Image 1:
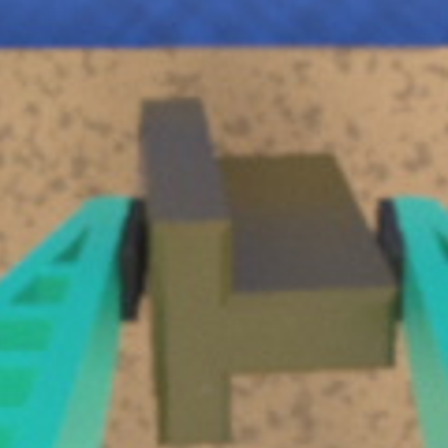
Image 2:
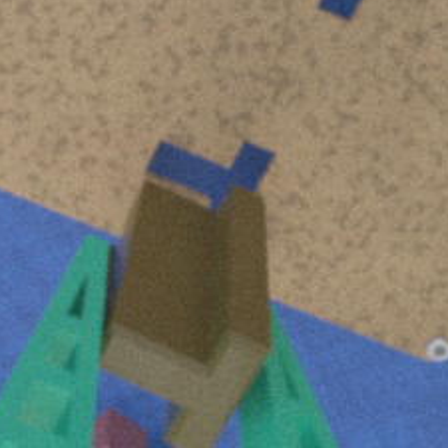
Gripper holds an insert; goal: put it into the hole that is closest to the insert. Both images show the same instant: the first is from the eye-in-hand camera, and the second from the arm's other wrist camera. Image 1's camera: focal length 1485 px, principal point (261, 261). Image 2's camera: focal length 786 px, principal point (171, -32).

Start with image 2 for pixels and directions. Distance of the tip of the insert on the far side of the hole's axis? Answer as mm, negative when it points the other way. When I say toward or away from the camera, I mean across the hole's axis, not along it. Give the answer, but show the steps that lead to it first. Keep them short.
Image 2: leading end at (188, 216), hole at (202, 178)
Image 1: leading end at (237, 186), hole at (233, 211)
Let g be the gap along the axis, d the offset away from image 2's camera, and s the offset to the right in image 2
s ≈ -3.3 mm
In image 2 it looks 8.1 mm out along the axis: 0.52 g + 0.85 d + 0.01 s = 8.1
In image 1 it looks -3.4 mm out along the axis: 0.35 g - 0.84 d + 0.42 s = -3.4
Solving: g = 7.0 mm, d = 5.3 mm
Answer: 5.3
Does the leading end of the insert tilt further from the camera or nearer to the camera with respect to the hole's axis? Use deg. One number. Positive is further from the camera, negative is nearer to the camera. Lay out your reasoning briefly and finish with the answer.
Leading end at (188, 216)
30 mm back along its center line: (177, 306)
If it were straight, that would be at (189, 311)
The difference has a component of 4.3 px nearer to the camera
At about 4.54 px/mm, that's 4.3 / 4.54 = 0.9 mm
Its rear end leans asin(0.9 / 30) = 2° that way, so its leading end points further from the camera
Answer: 2
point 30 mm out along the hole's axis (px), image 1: (233, 299)
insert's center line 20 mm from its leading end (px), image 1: (252, 240)
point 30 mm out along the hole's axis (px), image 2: (206, 262)
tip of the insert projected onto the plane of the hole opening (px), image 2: (188, 198)
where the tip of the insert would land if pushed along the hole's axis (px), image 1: (237, 169)
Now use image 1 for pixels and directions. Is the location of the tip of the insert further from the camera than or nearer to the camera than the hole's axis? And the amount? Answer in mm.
6.2 mm nearer
